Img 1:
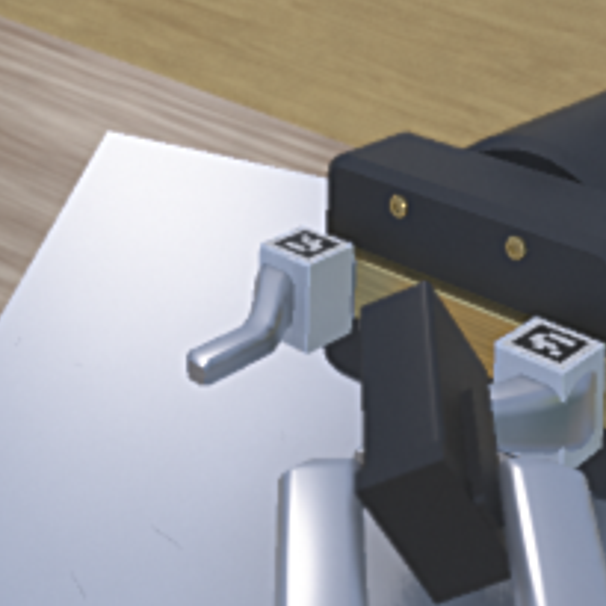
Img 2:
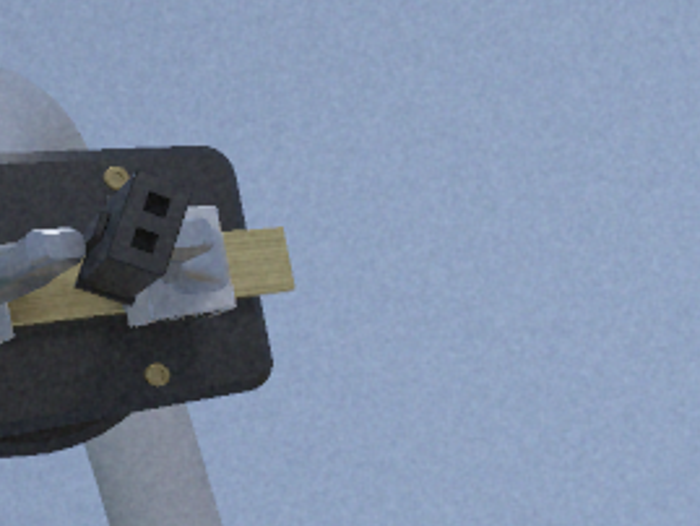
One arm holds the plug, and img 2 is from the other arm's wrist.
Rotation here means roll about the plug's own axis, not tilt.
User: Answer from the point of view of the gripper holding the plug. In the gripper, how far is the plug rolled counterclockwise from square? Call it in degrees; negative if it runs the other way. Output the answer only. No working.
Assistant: +28
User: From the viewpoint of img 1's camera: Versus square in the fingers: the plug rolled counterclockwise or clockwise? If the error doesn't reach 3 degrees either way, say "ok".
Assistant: Counterclockwise
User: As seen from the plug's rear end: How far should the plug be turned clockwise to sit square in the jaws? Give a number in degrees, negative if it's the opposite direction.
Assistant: +28
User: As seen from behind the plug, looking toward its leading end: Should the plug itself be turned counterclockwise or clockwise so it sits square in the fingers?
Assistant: Clockwise
